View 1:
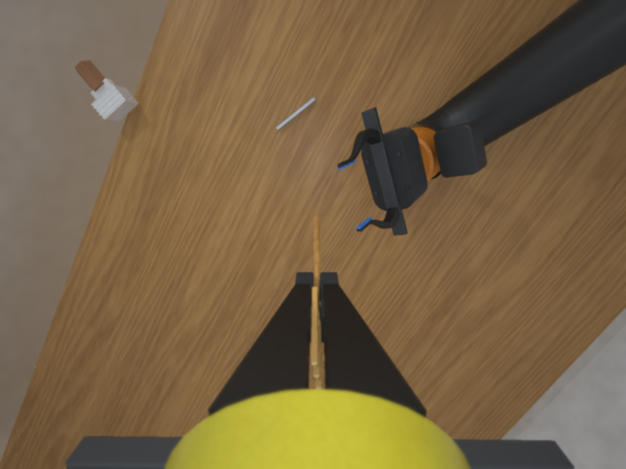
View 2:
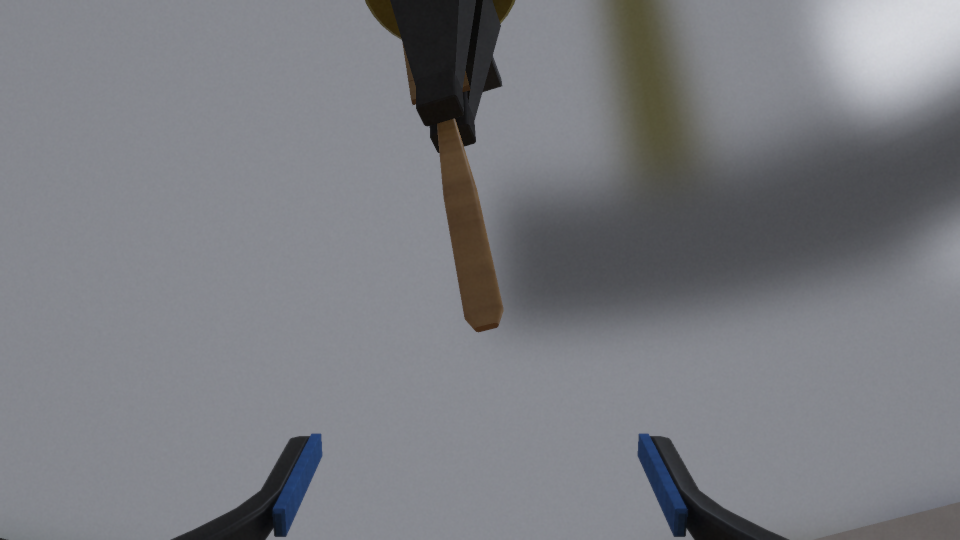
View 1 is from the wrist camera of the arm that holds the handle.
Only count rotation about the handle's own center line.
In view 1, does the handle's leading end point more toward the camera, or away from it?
Away
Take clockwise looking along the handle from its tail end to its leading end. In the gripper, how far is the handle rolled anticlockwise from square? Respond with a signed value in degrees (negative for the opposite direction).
7
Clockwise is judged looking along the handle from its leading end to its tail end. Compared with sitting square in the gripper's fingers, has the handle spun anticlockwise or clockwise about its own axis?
Clockwise
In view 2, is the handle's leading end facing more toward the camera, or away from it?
Toward
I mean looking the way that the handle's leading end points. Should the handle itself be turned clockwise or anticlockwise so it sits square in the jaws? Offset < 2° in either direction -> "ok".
Clockwise
